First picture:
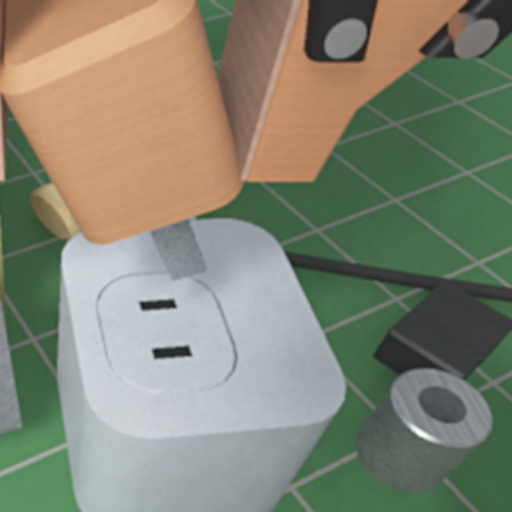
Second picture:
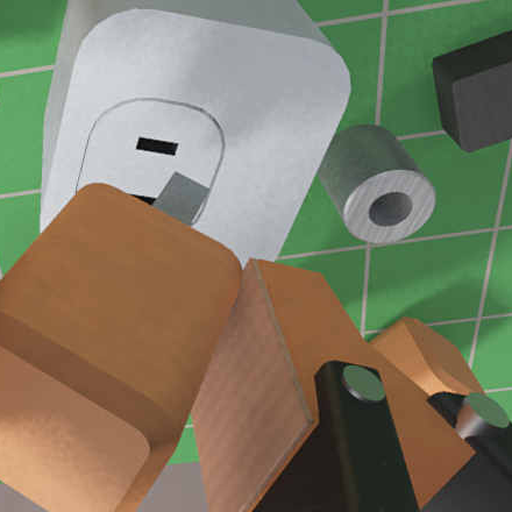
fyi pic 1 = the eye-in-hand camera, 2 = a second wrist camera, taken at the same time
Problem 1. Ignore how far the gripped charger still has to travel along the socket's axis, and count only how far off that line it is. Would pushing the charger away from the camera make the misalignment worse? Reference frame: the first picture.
Yes

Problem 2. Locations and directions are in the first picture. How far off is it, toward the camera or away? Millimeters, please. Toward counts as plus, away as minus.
-4.9 mm

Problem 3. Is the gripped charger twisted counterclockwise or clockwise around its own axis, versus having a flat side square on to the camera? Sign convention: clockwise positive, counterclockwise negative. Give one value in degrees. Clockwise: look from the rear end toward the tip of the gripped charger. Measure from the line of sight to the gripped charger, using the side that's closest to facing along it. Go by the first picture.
8

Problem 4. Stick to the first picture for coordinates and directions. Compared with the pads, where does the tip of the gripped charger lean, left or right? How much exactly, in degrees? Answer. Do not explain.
right, 25 degrees

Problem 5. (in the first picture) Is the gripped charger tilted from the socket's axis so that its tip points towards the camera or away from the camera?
away

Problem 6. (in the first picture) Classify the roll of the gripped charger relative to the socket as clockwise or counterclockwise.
clockwise

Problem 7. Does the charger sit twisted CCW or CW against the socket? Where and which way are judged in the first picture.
It sits twisted 6° CW.
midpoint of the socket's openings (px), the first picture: (164, 327)
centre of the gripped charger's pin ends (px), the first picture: (184, 248)
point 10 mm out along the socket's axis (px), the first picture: (172, 293)
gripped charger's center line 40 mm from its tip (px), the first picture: (110, 66)
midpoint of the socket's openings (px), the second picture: (148, 174)
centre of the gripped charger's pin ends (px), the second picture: (177, 211)
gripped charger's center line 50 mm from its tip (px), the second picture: (43, 432)
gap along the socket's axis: 17.1 mm
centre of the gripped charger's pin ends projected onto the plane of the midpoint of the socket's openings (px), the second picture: (164, 156)
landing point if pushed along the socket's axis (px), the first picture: (169, 311)

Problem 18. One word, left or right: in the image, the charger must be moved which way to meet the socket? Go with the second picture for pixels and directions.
left

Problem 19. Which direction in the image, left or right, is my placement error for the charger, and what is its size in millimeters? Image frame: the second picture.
Right, 3.7 mm
